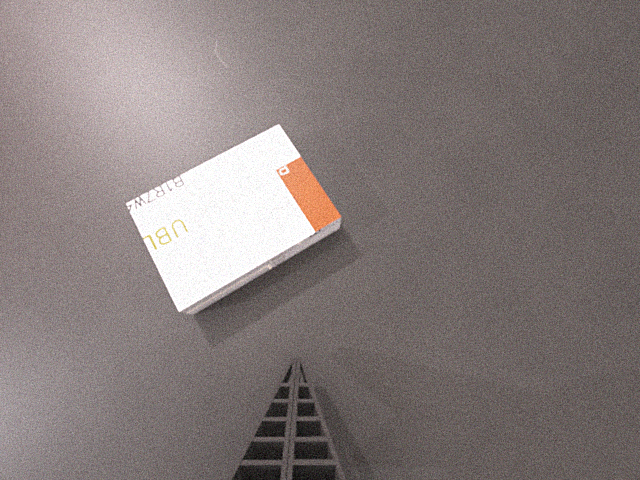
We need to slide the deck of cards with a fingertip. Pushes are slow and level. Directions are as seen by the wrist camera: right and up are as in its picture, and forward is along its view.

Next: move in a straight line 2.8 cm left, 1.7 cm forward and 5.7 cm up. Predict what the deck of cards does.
It slides along with almost no turn.

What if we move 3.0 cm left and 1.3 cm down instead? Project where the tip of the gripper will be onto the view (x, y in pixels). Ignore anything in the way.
(227, 393)
